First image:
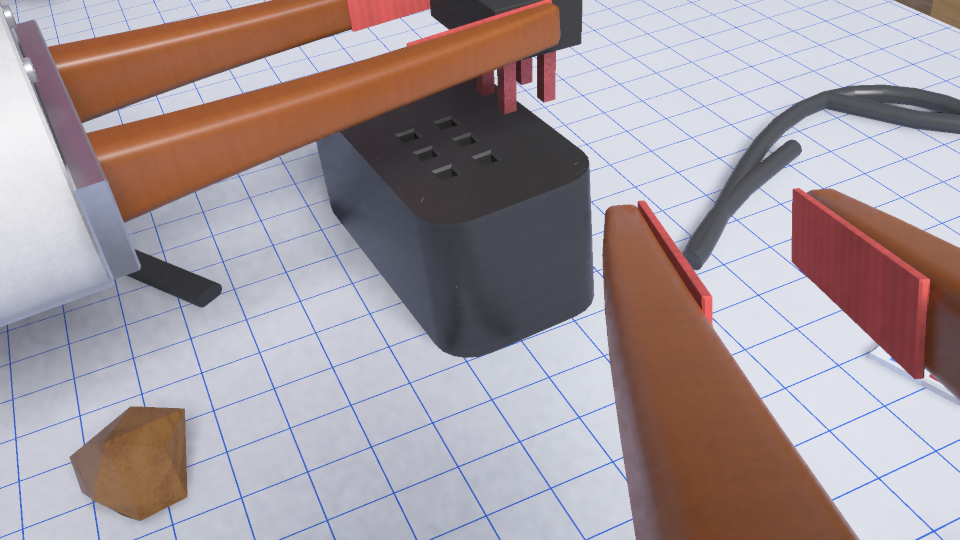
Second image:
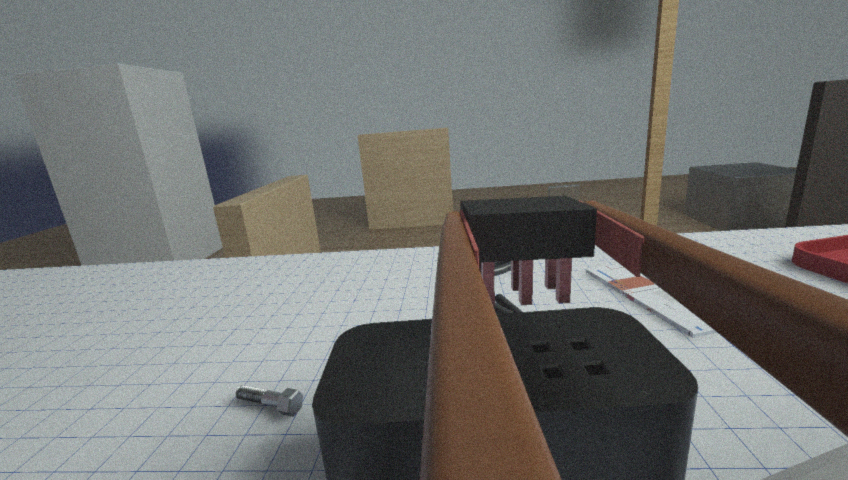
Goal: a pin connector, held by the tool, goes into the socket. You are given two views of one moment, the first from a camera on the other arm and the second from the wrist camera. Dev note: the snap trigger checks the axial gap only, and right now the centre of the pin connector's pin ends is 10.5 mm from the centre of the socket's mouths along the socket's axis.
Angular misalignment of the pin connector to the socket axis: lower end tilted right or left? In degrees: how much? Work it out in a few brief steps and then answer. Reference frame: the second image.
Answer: Lower end at (521, 295)
30 mm back along its center line: (522, 208)
If it were straight, that would be at (520, 209)
The difference has a component of 1.6 px right
At about 3.25 px/mm, that's 1.6 / 3.25 = 0.5 mm
Its upper end leans asin(0.5 / 30) = 1° that way, so its lower end points left
Answer: 1 degree left
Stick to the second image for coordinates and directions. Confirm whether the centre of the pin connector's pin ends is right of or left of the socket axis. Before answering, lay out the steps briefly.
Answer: Lower end at (521, 295), socket at (546, 358)
Gap along the axis ≈ 10.5 mm
Pushed straight in, it lands at (521, 323)
Its miss has a component of 24.7 px left
Scale that way ≈ 3.24 px/mm
Offset = 24.7 / 3.24 = 7.6 mm
Answer: left
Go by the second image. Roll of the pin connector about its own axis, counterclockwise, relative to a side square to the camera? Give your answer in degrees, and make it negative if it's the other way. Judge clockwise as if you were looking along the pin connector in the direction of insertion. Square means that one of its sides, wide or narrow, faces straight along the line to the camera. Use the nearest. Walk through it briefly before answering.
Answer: Across its lower end, its midline runs from (480, 297) to (561, 293)
Square to the camera, that would run from (479, 293) to (564, 297)
So it's rolled about 14° counterclockwise
Answer: +14
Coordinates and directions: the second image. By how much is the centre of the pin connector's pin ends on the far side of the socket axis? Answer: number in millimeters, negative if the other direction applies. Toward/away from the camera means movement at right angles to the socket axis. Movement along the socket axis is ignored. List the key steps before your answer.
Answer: The second image: lower end at (521, 295), socket at (546, 358)
The first image: lower end at (504, 86), socket at (446, 146)
Let g be the gap along the axis, d the offset away from the second image's camera, and s the offset to the right in the second image
s ≈ -7.6 mm
In the second image it looks 19.4 mm out along the axis: 0.83 g + 0.56 d + 0.02 s = 19.4
In the first image it looks 18.1 mm across the axis (right is positive): 0.99 d + 0.13 s = 18.1
Solving: g = 10.5 mm, d = 19.3 mm
Answer: +19.3
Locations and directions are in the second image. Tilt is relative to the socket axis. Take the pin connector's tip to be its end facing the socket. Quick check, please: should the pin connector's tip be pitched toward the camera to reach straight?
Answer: No
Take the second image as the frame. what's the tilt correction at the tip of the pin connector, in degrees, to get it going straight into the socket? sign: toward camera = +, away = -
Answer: -4°
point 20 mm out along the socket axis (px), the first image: (437, 80)
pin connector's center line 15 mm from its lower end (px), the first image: (503, 35)
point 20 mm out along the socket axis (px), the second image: (546, 296)
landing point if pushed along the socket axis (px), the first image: (508, 120)
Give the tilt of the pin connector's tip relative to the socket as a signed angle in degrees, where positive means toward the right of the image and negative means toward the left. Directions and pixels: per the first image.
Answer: -4°
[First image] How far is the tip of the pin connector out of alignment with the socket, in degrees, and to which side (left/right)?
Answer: 4 degrees, left
